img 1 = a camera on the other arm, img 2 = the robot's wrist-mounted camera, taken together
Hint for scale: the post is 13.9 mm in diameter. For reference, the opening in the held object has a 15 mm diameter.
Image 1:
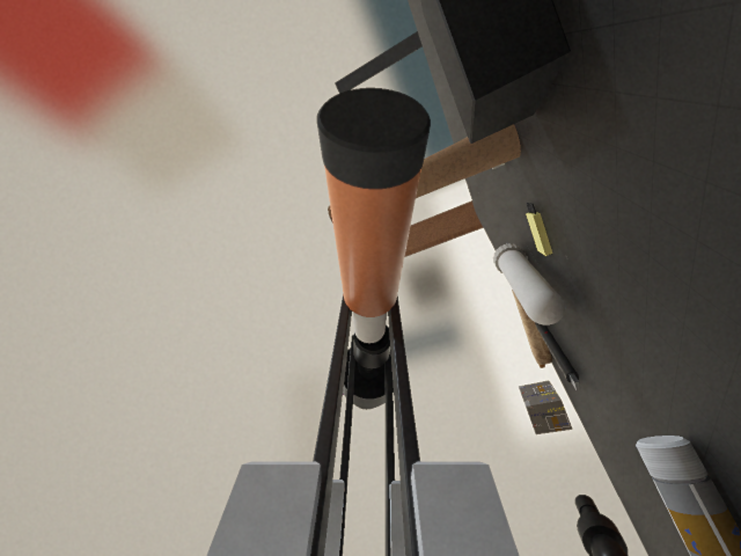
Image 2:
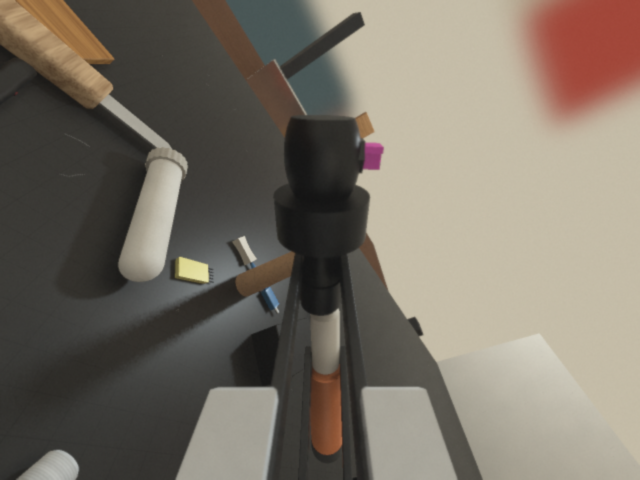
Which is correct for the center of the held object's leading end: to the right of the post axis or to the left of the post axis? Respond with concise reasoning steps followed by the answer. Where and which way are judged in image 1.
Leading end at (373, 336), post at (369, 329)
Gap along the axis ≈ 5.4 mm
Pushed straight on, it lands at (373, 332)
Its miss has a component of 3.8 px to the right
Scale that way ≈ 2.18 px/mm
Offset = 3.8 / 2.18 = 1.7 mm
So: right
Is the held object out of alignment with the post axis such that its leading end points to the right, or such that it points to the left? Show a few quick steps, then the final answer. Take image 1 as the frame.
Leading end at (373, 336)
50 mm back along its center line: (368, 378)
If it were straight, that would be at (371, 364)
The difference has a component of 2.9 px to the left
At about 1.64 px/mm, that's 2.9 / 1.64 = 1.8 mm
Its tail end leans asin(1.8 / 50) = 2° that way, so its leading end points to the right
So: right
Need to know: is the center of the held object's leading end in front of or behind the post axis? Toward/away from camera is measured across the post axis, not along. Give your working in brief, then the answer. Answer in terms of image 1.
Image 1: leading end at (373, 336), post at (369, 329)
Image 2: leading end at (320, 300), post at (324, 308)
Let g be the gap along the axis, d the offset away from image 1's camera, and s the offset to the right in image 1
s ≈ 1.7 mm
In image 1 it looks 3.0 mm out along the axis: 0.36 g - 0.93 d + 0.02 s = 3.0
In image 2 it looks 3.7 mm out along the axis: 0.8 g + 0.6 d + 0.01 s = 3.7
Solving: g = 5.4 mm, d = -1.1 mm
So: in front
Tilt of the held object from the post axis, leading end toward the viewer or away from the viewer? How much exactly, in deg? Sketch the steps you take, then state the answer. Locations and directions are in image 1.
Leading end at (373, 336)
50 mm back along its center line: (368, 378)
If it were straight, that would be at (371, 364)
The difference has a component of 14.1 px toward the viewer
At about 1.69 px/mm, that's 14.1 / 1.69 = 8.3 mm
Its tail end leans asin(8.3 / 50) = 10° that way, so its leading end points away from the viewer
So: 10° away
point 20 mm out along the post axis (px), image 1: (369, 344)
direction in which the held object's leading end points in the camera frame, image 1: [0.08, -0.67, -0.74]
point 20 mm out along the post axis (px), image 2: (323, 270)
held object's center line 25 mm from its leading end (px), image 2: (321, 255)
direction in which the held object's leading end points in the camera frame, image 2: [-0.03, 0.87, 0.49]
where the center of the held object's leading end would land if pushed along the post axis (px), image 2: (320, 310)
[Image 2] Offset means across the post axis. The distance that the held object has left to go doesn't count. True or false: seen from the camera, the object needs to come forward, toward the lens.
False
